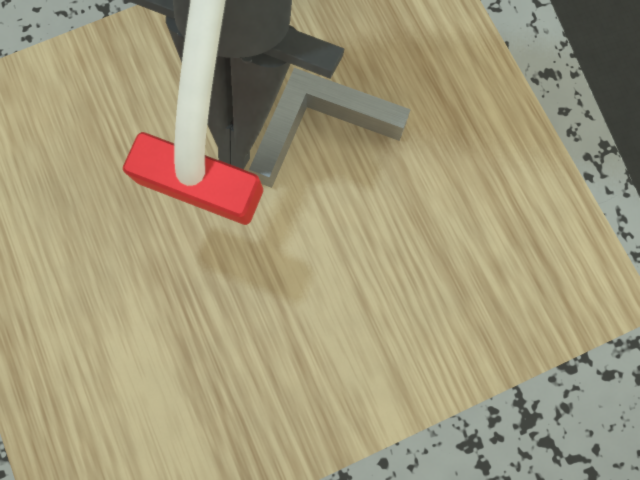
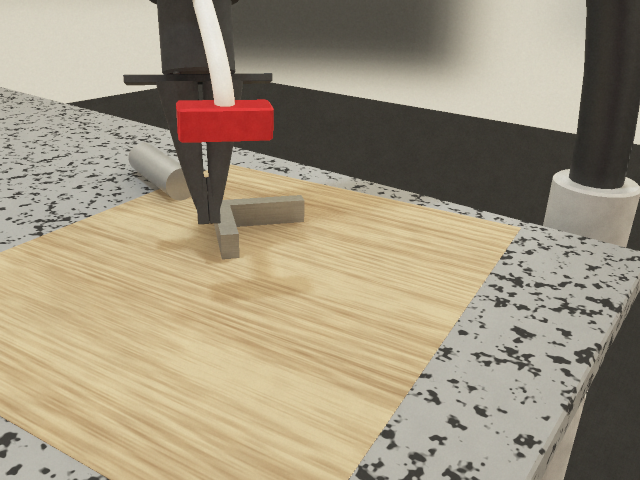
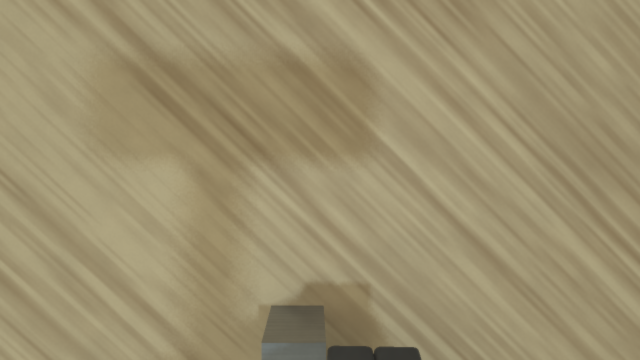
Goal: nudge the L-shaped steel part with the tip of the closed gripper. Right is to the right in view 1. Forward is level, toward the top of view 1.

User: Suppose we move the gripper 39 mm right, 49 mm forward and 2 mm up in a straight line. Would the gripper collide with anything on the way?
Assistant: No
